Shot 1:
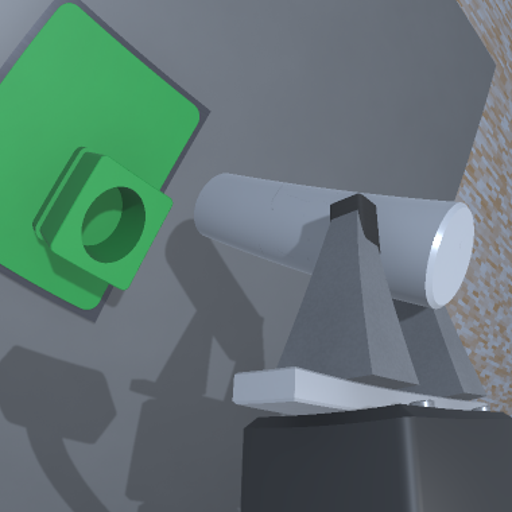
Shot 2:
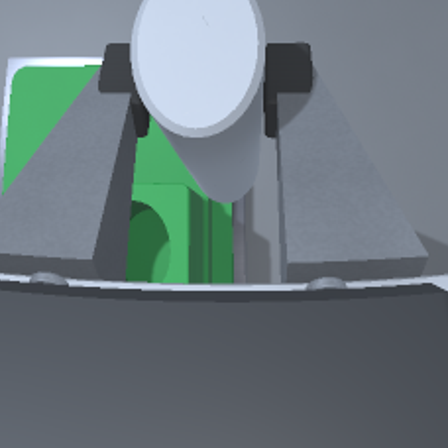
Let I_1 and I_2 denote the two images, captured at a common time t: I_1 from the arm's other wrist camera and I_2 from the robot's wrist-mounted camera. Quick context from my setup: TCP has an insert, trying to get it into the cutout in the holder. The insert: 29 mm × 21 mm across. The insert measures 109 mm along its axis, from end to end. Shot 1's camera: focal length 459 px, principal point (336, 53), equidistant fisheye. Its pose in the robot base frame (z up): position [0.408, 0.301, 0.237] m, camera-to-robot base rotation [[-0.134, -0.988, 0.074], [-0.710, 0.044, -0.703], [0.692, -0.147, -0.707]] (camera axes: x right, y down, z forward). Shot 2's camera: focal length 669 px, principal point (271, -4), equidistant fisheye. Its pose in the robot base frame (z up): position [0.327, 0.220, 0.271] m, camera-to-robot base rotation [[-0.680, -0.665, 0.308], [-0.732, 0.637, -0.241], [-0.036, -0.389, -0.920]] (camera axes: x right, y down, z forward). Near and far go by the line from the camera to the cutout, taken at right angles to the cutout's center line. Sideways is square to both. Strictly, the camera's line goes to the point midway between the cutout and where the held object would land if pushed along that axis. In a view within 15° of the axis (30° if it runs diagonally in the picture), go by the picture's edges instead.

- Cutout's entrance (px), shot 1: (113, 225)
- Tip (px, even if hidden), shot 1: (216, 204)
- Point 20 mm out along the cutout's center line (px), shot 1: (129, 234)
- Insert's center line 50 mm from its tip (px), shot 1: (296, 225)
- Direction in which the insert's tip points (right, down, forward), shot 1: [-0.73, 0.11, 0.68]
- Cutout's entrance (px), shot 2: (132, 250)
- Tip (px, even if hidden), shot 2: (225, 157)
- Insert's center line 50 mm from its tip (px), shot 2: (217, 123)
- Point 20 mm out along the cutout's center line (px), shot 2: (116, 248)
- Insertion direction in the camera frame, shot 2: [0.04, 0.39, 0.92]
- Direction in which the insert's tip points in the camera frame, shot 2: [-0.03, 0.39, 0.92]
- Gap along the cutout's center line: 10 mm
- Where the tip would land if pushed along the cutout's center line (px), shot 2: (228, 162)
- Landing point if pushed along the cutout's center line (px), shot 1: (205, 201)
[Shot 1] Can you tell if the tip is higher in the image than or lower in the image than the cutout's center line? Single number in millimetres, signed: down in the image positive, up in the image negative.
-24
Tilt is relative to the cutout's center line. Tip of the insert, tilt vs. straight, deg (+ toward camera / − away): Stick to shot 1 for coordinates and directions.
3°
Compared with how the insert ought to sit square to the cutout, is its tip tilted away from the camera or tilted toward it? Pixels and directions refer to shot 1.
Toward it
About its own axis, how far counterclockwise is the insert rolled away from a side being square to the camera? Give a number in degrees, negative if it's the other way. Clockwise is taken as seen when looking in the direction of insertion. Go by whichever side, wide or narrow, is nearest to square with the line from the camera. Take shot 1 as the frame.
-15
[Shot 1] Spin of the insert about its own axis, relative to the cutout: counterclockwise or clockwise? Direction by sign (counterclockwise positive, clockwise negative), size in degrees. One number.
0
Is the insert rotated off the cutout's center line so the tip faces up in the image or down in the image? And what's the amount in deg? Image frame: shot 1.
Up, 1°
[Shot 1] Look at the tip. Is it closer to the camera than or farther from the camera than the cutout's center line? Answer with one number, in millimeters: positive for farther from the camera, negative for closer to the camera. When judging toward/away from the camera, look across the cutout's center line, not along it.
36
